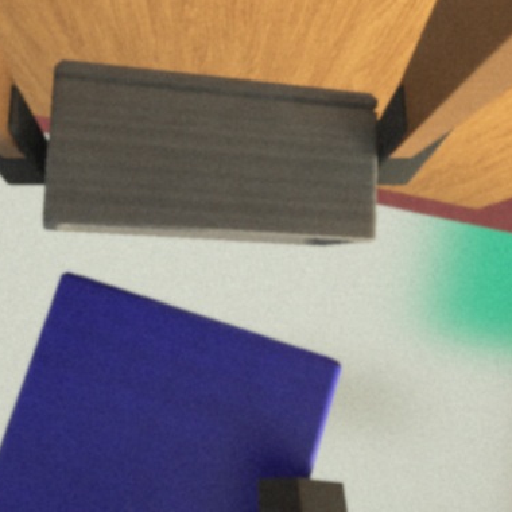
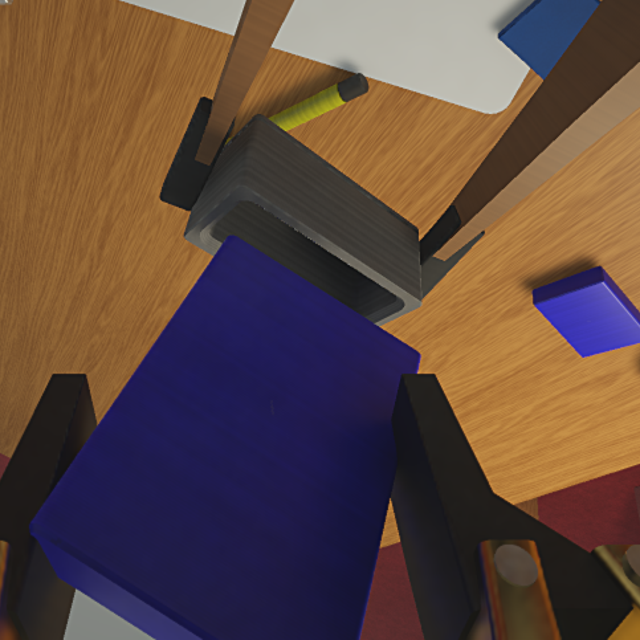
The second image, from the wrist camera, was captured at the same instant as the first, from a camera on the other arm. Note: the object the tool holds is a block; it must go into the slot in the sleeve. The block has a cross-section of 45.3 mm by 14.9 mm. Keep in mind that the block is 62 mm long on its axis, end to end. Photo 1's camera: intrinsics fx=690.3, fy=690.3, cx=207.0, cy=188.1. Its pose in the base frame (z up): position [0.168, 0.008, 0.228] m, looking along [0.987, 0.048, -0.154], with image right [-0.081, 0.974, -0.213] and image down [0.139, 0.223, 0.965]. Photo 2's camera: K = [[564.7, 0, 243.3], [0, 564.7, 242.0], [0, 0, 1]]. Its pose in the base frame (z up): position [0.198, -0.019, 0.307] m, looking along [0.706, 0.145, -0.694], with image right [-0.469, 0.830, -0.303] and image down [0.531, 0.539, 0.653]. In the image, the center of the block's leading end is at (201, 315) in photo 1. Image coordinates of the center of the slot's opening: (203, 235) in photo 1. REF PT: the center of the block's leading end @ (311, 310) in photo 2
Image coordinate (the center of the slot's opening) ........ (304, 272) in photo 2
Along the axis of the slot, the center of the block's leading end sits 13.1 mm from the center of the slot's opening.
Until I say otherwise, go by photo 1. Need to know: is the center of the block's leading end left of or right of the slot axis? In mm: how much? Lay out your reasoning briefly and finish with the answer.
Leading end at (201, 315), slot at (203, 235)
Gap along the axis ≈ 13.1 mm
Pushed straight in, it lands at (205, 234)
Its miss has a component of 1.9 px right
Scale that way ≈ 5.97 px/mm
Offset = 1.9 / 5.97 = 0.3 mm
Answer: right, 0.3 mm

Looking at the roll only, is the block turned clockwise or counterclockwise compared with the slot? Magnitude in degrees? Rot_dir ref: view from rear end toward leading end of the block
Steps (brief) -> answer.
Across its leading end, its midline runs from (75, 273) to (332, 358)
Matched to the slot, that would run from (71, 272) to (323, 354)
So it's rolled about 15° counterclockwise
Answer: counterclockwise, 15°

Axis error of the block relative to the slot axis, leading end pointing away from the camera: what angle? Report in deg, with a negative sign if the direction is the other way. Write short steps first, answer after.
If it were straight, the block would be seen about 93° from end-on
It's seen about 91° from end-on
Its rear end leans 93 - 91 = 2° toward the camera, so its leading end points away from the camera
Answer: 2

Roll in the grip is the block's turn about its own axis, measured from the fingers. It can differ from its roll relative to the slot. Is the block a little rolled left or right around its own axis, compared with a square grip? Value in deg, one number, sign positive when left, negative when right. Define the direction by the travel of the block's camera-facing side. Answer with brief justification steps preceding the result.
Across its leading end, its midline runs from (75, 273) to (332, 358)
Square in the fingers, that would run from (96, 279) to (329, 358)
So it's rolled about 24° right
Answer: -24

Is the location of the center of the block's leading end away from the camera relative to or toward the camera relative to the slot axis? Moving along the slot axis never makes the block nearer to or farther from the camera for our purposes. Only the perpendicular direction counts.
toward

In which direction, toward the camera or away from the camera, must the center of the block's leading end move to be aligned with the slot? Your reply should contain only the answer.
away

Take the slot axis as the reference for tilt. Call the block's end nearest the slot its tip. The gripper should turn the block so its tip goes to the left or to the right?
So the tip goes to the left.

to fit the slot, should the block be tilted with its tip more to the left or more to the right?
left
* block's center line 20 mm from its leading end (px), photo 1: (162, 438)
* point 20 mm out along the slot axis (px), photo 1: (198, 355)
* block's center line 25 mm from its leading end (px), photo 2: (268, 407)
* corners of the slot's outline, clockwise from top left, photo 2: (203, 238), (244, 203), (401, 304), (353, 328)
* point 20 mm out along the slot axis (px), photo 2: (295, 348)
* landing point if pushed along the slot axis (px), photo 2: (316, 262)

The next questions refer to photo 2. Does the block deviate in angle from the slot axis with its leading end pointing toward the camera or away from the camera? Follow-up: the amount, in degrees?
away, 9°

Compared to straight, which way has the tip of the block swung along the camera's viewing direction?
Away from the camera
